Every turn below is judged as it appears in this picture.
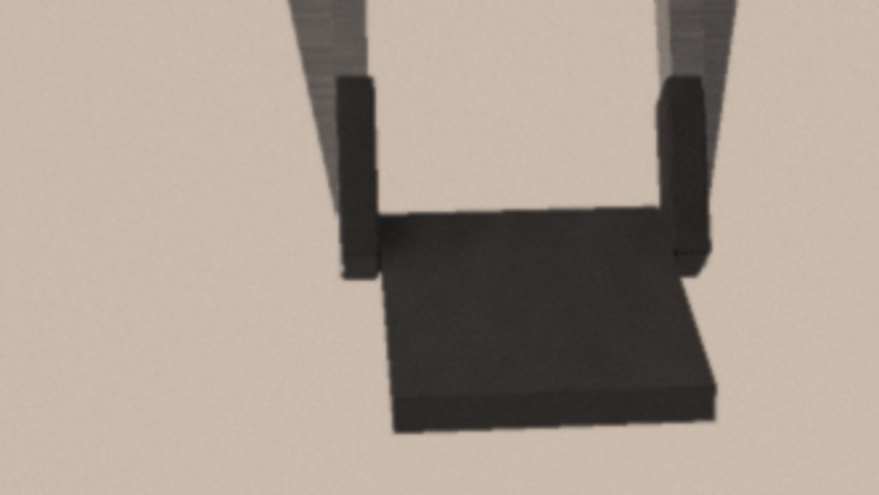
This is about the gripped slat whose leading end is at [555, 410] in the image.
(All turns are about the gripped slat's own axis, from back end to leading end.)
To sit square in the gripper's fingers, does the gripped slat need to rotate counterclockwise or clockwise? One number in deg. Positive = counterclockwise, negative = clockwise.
-1
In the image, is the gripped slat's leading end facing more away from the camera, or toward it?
toward
